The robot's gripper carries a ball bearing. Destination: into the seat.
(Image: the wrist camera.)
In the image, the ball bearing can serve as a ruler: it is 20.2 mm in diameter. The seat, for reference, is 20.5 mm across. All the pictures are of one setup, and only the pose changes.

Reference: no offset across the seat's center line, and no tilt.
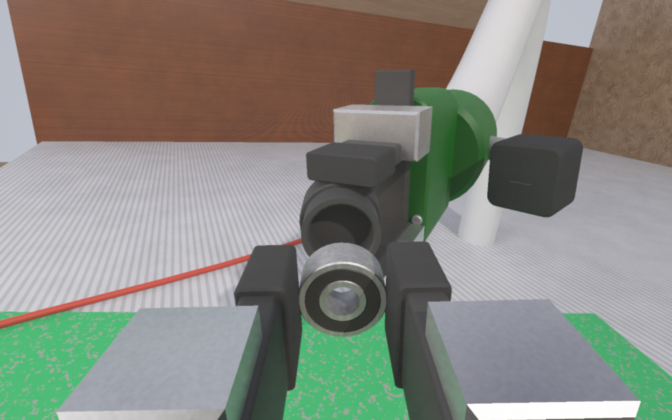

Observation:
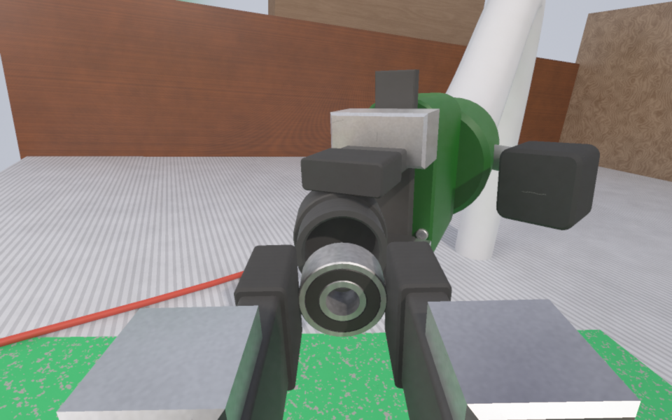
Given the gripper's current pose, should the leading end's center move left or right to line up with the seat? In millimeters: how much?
0 mm
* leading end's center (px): (342, 279)

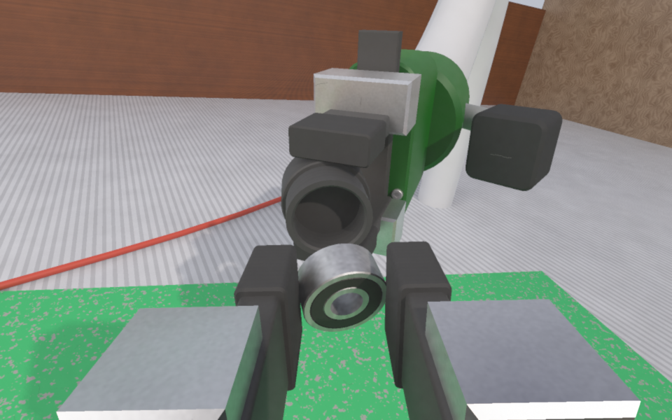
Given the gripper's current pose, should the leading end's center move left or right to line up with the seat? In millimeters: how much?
1 mm right
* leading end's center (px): (336, 274)

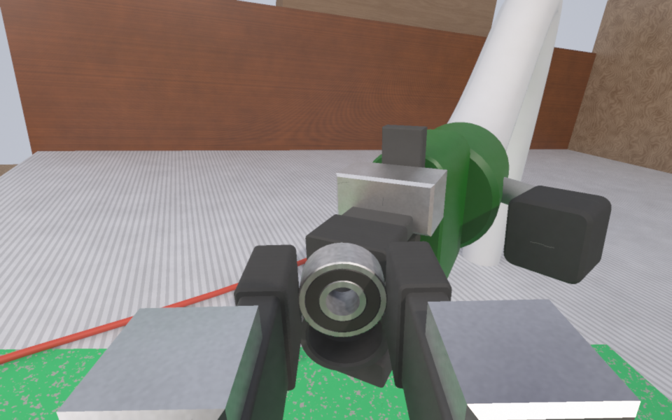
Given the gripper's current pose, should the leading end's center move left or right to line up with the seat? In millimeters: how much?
0 mm
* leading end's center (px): (342, 279)
